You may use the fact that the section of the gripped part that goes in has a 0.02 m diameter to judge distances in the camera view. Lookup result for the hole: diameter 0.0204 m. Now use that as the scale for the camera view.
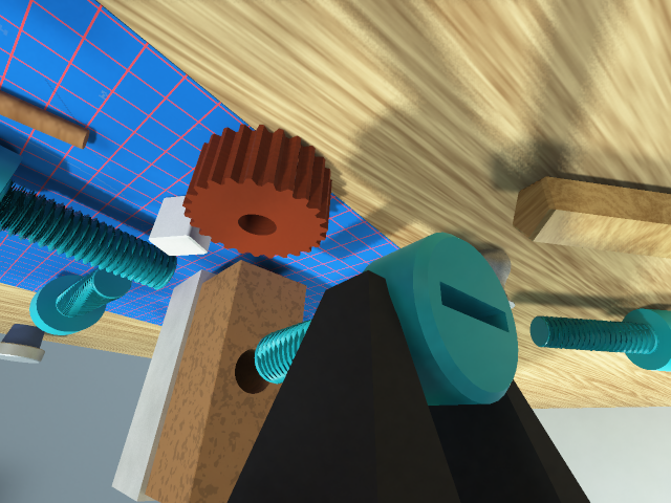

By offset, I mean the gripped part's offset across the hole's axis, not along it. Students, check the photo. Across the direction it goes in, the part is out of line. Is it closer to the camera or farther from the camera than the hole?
Closer

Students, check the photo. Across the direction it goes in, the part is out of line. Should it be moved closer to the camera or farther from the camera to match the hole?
Farther

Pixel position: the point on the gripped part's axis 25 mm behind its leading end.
(312, 348)

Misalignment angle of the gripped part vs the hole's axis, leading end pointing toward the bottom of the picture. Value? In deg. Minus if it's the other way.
1

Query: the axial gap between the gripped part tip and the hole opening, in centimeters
3.14

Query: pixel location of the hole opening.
(254, 370)

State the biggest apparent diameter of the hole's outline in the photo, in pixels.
45

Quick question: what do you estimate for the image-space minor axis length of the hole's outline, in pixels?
38

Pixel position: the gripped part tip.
(275, 357)

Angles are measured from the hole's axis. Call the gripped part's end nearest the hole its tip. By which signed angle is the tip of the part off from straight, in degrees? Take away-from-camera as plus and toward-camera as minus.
+4°

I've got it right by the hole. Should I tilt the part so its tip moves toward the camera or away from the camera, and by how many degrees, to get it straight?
Tip toward the camera, 4°

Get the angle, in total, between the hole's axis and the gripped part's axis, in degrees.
4
